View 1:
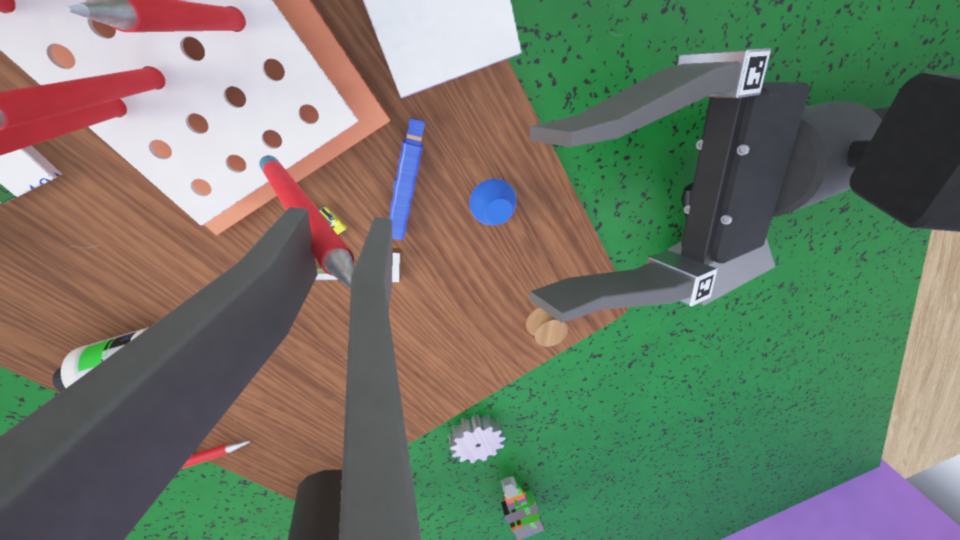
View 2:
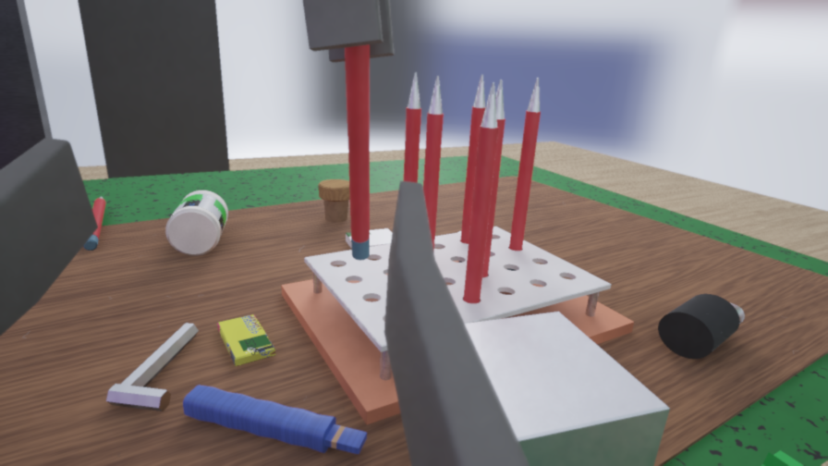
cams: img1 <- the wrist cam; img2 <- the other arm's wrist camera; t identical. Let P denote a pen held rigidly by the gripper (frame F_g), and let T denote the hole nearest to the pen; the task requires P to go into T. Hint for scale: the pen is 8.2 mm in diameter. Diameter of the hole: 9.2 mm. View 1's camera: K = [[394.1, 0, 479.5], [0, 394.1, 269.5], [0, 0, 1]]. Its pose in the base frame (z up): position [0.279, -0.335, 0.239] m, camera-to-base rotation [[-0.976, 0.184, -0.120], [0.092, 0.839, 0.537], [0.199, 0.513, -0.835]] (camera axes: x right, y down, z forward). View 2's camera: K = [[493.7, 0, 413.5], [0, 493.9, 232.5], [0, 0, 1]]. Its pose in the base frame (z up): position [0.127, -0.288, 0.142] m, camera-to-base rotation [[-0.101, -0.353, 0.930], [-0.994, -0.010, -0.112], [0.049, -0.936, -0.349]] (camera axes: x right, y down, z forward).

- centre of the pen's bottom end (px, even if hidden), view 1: (269, 164)
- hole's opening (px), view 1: (271, 139)
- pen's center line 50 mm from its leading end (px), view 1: (292, 197)
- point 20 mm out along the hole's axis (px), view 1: (261, 150)
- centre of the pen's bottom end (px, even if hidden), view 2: (360, 255)
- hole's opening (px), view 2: (371, 297)
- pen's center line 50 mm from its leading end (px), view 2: (359, 166)
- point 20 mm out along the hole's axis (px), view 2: (372, 259)
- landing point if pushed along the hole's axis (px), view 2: (360, 299)
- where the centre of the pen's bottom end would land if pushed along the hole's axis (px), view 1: (280, 150)
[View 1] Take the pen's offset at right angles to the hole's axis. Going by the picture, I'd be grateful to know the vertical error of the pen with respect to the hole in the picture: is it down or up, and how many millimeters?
Down, 5.4 mm
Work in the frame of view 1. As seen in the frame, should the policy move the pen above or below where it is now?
Above
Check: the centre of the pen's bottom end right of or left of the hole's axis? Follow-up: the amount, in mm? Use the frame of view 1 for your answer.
right, 2.7 mm
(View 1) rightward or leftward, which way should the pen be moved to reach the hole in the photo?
leftward
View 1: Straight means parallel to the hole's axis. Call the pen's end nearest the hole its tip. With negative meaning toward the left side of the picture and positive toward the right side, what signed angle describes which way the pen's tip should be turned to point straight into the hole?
+22°
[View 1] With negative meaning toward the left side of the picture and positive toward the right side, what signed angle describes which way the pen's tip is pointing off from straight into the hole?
-22°
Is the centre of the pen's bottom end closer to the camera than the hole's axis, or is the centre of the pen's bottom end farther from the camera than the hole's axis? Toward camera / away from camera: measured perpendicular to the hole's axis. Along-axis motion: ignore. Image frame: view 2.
closer
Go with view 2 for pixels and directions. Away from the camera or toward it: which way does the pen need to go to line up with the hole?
away
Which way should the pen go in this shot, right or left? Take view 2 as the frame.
It should go right.
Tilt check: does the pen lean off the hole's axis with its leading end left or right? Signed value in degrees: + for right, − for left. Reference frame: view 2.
1
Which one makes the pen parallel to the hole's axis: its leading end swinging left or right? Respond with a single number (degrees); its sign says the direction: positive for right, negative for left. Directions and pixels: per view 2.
-1
